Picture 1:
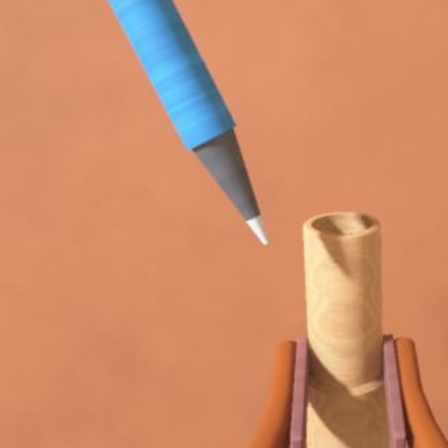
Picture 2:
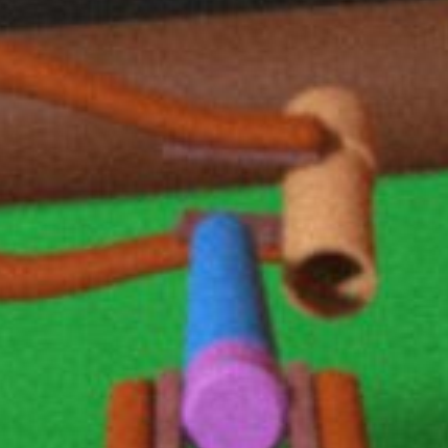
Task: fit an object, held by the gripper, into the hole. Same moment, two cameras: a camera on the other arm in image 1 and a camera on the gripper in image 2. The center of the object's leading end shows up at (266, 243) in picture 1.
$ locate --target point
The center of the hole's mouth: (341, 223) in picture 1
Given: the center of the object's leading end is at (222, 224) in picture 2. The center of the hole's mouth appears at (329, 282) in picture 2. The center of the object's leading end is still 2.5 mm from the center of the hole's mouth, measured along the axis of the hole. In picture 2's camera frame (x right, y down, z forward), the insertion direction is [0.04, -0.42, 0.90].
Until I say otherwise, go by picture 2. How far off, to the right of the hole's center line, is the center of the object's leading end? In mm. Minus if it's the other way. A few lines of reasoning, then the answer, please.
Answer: Leading end at (222, 224), hole at (329, 282)
Gap along the axis ≈ 2.5 mm
Pushed straight in, it lands at (223, 217)
Its miss has a component of 108.5 px to the left
Scale that way ≈ 5.42 px/mm
Offset = 108.5 / 5.42 = 20.0 mm
Final answer: -20.0
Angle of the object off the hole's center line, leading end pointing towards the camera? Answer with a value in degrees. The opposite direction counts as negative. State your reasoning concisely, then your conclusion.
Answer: If it were straight, the object would be seen about 33° from end-on
It's seen about 8° from end-on
Its back end leans 33 - 8 = 25° nearer to the camera, so its leading end points further from the camera
Final answer: -25
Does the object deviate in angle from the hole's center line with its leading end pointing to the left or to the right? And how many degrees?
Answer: Left, 3°
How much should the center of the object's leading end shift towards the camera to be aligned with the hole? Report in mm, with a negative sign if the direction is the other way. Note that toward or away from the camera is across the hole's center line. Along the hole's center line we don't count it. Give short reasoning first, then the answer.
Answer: Picture 2: leading end at (222, 224), hole at (329, 282)
Picture 1: leading end at (266, 243), hole at (341, 223)
Let g be the gap along the axis, d the offset away from picture 2's camera, and s the offset to the right in picture 2
s ≈ -20.0 mm
In picture 2 it looks -10.6 mm out along the axis: 0.57 g + 0.82 d + 0.05 s = -10.6
In picture 1 it looks -3.6 mm out along the axis: 0.95 g - 0.03 d + 0.31 s = -3.6
Solving: g = 2.3 mm, d = -13.3 mm
Final answer: -13.3
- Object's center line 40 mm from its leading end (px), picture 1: (172, 61)
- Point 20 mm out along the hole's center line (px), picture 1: (339, 137)
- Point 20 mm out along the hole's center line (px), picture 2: (330, 348)
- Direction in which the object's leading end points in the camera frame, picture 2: [-0.02, -0.01, 1.00]
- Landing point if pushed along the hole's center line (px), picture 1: (267, 254)
